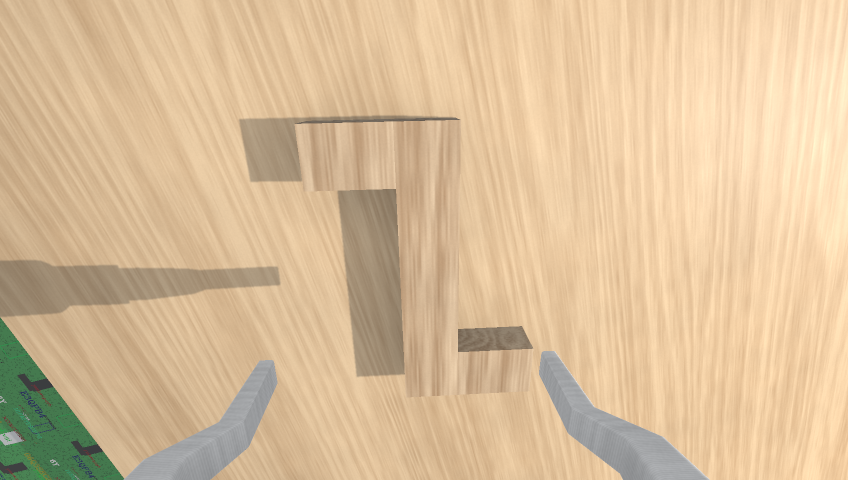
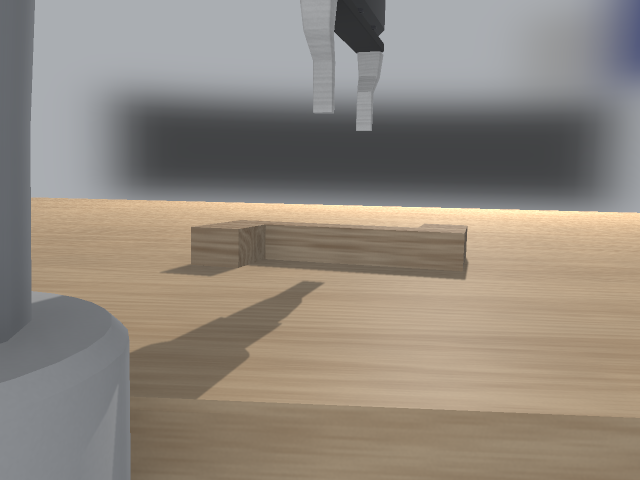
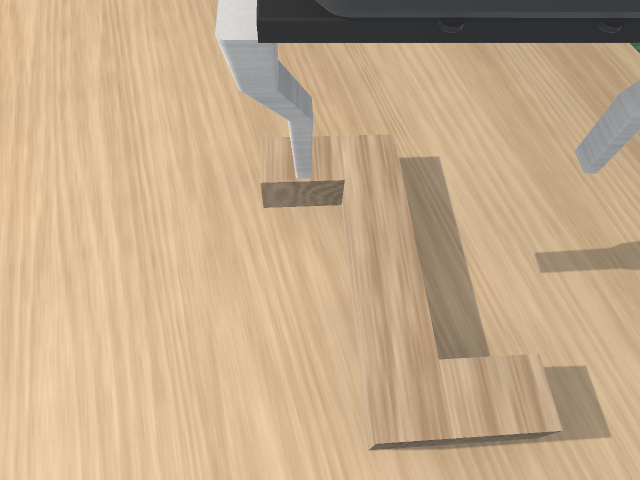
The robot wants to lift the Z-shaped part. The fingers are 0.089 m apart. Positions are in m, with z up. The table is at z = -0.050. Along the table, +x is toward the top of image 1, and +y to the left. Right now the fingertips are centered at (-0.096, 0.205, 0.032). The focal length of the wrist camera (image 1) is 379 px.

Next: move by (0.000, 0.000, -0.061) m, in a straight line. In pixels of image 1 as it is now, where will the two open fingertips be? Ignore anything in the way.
(316, 286) and (498, 281)

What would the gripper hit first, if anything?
Nothing
